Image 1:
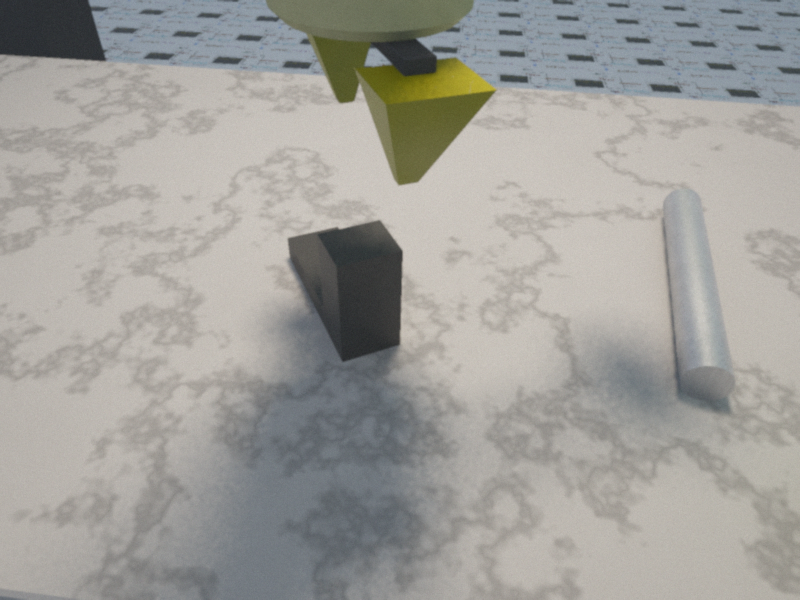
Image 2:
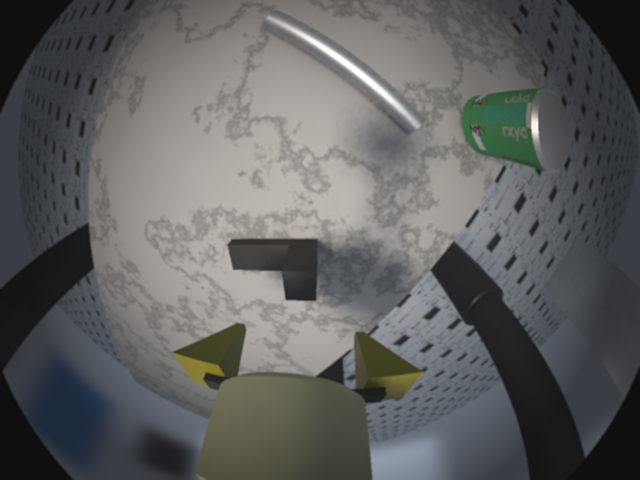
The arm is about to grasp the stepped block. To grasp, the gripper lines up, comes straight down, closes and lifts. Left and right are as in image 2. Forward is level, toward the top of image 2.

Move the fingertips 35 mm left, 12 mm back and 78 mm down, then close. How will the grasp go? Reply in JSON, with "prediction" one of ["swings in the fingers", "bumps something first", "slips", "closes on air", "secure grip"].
{"prediction": "bumps something first"}

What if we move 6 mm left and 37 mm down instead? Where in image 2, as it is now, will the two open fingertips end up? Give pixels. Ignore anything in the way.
(250, 294) and (342, 300)

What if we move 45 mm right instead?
(306, 331) and (412, 329)

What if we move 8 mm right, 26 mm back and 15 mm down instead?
(265, 334) and (358, 339)

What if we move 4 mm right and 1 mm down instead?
(250, 326) and (359, 332)
